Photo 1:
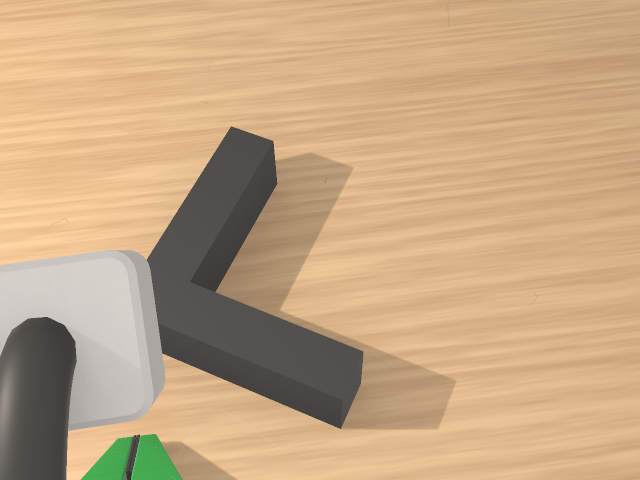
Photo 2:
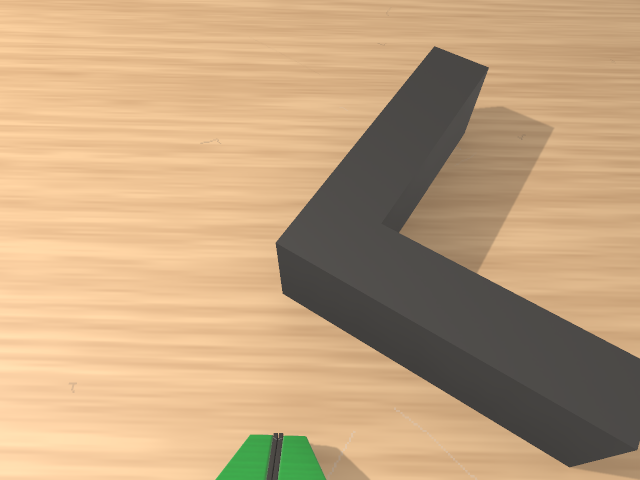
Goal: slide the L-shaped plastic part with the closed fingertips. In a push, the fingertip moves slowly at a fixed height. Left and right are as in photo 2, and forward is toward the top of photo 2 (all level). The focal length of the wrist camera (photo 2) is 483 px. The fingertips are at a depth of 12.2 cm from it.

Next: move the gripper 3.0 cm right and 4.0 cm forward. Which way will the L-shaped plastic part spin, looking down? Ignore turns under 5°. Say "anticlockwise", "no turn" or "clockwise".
no turn

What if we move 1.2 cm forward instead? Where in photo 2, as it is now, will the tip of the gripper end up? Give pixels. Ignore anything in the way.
(280, 397)
